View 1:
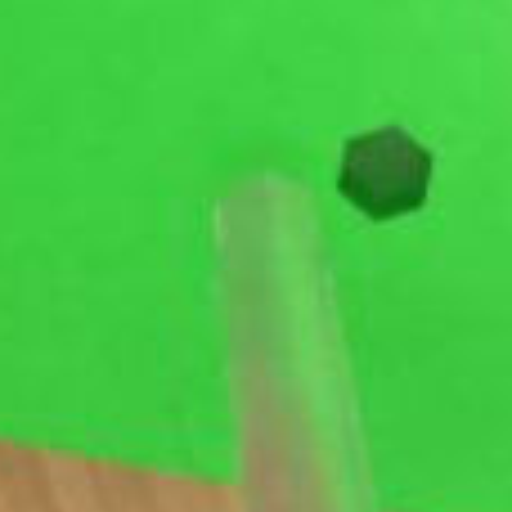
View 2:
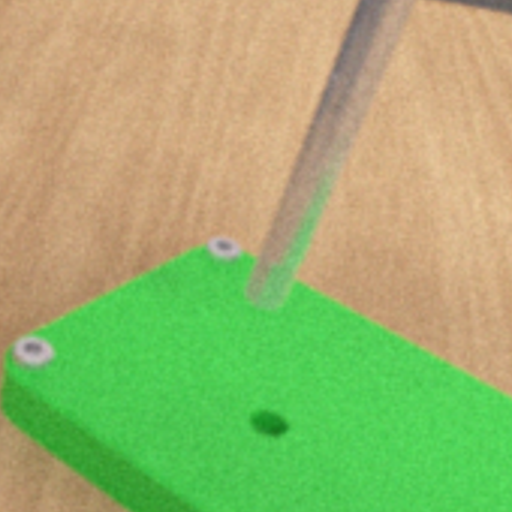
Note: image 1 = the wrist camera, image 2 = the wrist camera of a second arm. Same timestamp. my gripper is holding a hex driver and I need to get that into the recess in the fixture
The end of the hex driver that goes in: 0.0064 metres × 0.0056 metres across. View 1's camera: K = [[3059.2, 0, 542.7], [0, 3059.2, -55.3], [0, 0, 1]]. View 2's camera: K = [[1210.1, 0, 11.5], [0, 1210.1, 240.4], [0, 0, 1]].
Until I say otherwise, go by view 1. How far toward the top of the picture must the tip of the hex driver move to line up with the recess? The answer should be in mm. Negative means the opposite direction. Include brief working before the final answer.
Leading end at (264, 216), recess at (385, 173)
Gap along the axis ≈ 20.1 mm
Pushed straight in, it lands at (291, 149)
Its miss has a component of 23.6 px toward the top of the picture
Scale that way ≈ 14.7 px/mm
Offset = 23.6 / 14.7 = 1.6 mm
Answer: -1.6

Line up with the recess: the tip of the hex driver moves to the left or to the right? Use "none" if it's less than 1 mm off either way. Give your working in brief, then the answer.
Leading end at (264, 216), recess at (385, 173)
Gap along the axis ≈ 20.1 mm
Pushed straight in, it lands at (291, 149)
Its miss has a component of 93.9 px to the left
Scale that way ≈ 14.97 px/mm
Offset = 93.9 / 14.97 = 6.3 mm
Answer: right

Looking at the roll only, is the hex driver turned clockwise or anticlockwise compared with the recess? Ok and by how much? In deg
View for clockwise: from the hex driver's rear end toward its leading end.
anticlockwise, 11°

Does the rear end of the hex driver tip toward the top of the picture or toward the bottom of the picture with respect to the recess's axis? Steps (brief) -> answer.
Leading end at (264, 216)
30 mm back along its center line: (297, 433)
If it were straight, that would be at (211, 347)
The difference has a component of 89.7 px toward the bottom of the picture
At about 19.15 px/mm, that's 89.7 / 19.15 = 4.7 mm
Its rear end leans asin(4.7 / 30) = 9° that way, so its leading end points toward the top of the picture
Answer: down

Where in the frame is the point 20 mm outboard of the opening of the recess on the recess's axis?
(368, 241)

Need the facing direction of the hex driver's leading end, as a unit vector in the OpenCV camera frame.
[-0.14, -0.28, 0.95]

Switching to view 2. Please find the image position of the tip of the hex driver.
(263, 297)

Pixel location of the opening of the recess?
(268, 423)

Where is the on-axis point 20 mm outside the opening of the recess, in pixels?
(298, 319)

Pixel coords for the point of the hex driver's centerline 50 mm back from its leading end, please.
(379, 19)

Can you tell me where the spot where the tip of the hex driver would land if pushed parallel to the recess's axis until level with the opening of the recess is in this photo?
(236, 401)

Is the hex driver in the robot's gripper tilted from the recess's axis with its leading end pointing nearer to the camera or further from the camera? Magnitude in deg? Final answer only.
further, 11°

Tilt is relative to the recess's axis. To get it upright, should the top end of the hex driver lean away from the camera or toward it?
away
